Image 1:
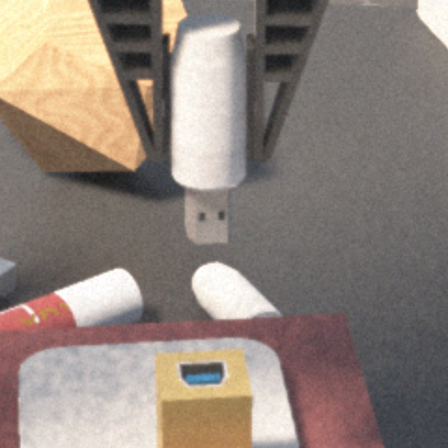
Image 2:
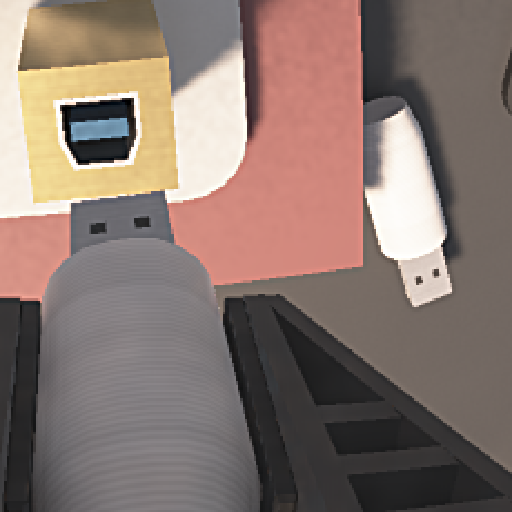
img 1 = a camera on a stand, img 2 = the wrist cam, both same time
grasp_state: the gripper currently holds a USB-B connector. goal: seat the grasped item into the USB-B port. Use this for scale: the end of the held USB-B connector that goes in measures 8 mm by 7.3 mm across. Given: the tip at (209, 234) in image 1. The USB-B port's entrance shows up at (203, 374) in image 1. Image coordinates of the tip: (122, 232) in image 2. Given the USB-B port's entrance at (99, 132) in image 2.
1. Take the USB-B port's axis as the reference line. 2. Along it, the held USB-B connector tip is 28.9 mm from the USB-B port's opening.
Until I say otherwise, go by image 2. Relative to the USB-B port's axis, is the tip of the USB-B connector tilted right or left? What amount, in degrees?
0 degrees
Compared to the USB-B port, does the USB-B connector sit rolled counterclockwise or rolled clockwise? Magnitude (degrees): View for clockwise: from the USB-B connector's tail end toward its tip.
Counterclockwise, 2 degrees
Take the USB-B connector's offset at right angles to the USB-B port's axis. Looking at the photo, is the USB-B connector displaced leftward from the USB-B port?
No
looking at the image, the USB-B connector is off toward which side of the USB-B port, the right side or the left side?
the right side
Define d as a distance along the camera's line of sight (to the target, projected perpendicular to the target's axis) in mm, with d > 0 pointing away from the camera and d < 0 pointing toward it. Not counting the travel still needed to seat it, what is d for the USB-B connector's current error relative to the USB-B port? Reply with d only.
-2
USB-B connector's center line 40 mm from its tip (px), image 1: (208, 27)
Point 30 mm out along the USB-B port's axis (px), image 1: (201, 234)
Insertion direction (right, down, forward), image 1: [-0.03, 0.84, 0.55]
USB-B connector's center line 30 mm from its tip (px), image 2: (142, 455)
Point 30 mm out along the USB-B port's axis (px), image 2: (107, 258)
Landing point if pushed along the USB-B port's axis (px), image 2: (111, 116)
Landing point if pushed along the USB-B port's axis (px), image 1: (210, 368)
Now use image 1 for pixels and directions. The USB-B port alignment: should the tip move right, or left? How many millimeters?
Left, 1 mm
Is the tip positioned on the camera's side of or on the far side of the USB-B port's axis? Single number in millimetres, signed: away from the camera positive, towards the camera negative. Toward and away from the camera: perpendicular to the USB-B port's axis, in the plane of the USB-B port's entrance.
2
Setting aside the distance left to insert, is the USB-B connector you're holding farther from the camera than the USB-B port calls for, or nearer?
Farther
